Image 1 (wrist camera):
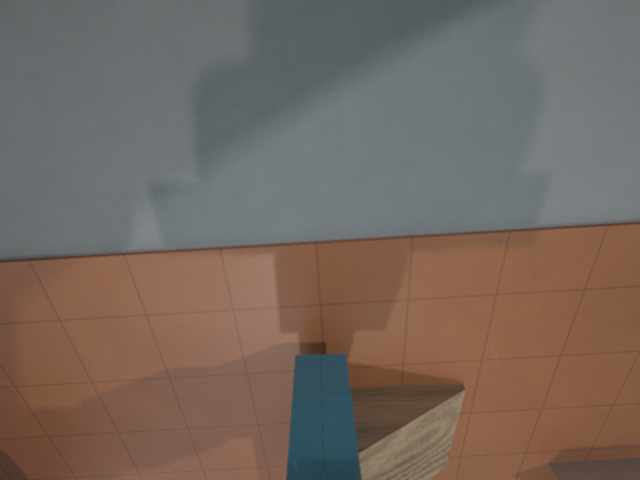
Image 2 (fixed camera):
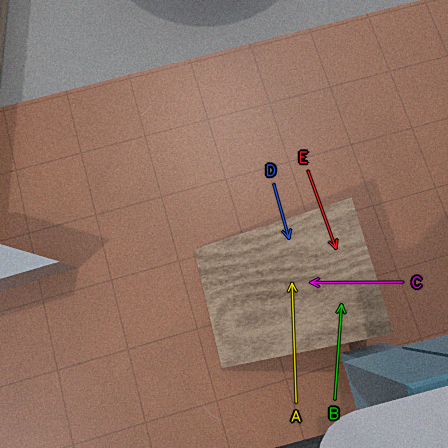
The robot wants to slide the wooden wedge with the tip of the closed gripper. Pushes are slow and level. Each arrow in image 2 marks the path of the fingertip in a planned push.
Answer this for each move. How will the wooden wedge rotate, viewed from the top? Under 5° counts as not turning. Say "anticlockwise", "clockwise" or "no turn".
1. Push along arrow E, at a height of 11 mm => clockwise
